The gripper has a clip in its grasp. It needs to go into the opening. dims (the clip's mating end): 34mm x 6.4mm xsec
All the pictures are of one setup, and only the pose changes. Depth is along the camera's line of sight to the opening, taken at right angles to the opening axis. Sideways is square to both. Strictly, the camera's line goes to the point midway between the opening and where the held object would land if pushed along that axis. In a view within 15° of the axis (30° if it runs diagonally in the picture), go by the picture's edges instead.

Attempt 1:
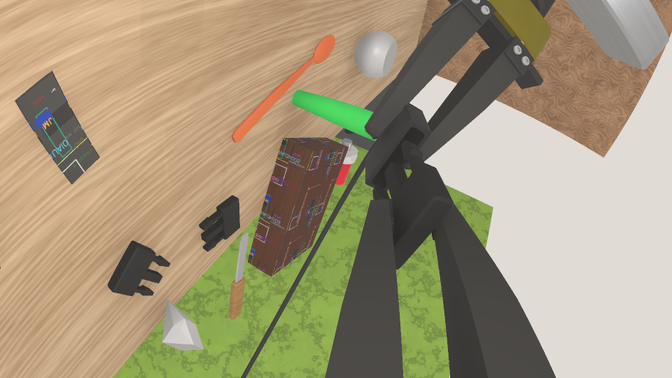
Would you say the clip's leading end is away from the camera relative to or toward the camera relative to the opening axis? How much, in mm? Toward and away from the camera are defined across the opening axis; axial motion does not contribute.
Away, 2.5 mm

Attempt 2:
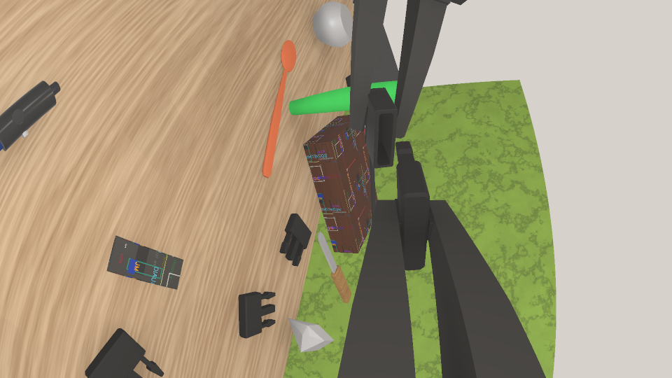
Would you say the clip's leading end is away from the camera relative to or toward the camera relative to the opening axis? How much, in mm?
Toward, 5.7 mm

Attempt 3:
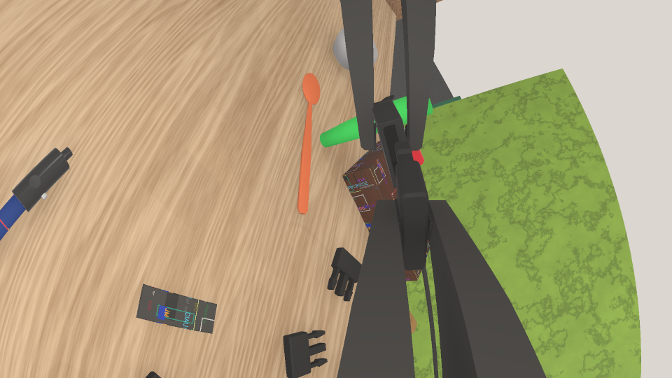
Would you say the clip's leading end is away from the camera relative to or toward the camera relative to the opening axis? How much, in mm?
Away, 0.1 mm

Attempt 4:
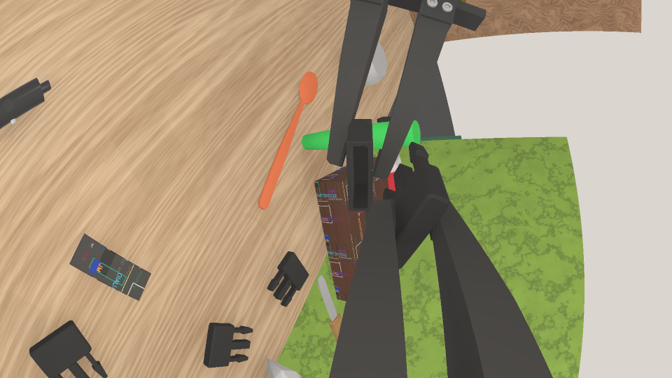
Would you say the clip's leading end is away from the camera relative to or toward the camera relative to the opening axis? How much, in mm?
Toward, 3.5 mm

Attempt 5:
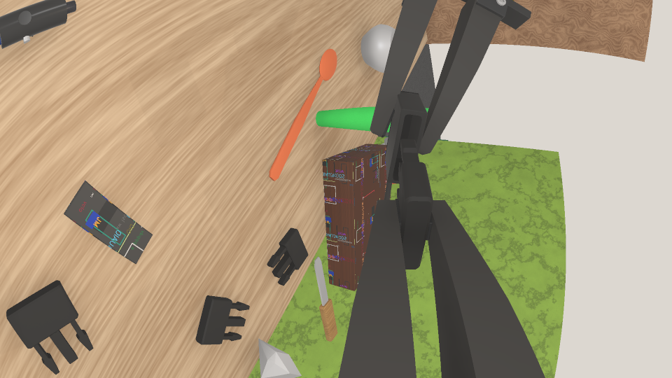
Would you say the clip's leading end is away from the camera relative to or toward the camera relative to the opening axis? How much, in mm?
Away, 6.1 mm

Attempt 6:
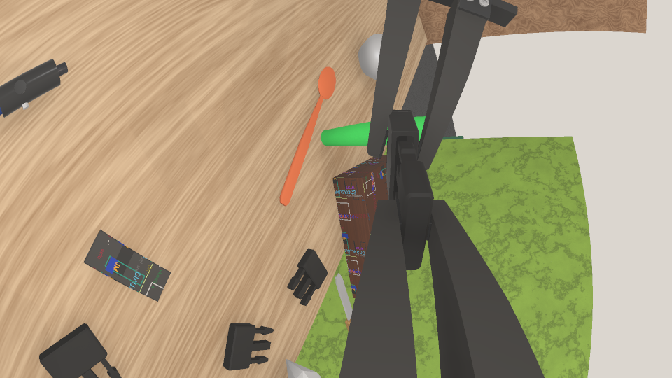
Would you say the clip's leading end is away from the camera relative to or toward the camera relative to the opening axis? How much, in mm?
0.0 mm

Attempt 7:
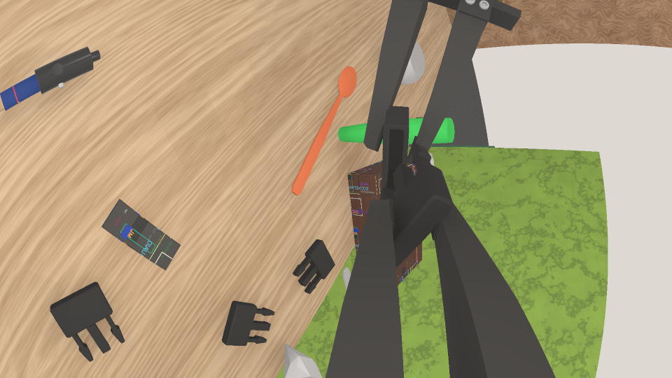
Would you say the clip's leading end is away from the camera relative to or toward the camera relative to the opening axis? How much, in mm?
Toward, 1.0 mm

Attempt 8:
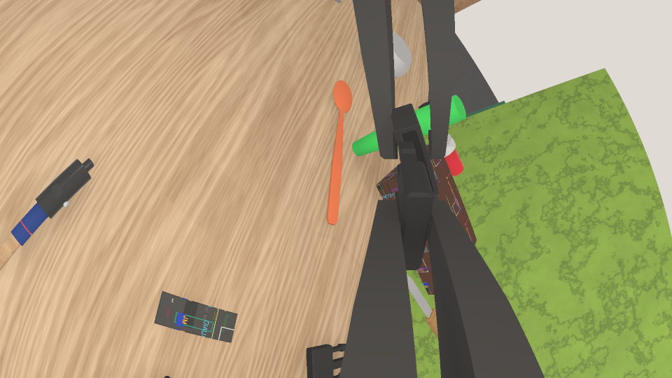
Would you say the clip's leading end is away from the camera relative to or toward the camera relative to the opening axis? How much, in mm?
Away, 1.2 mm
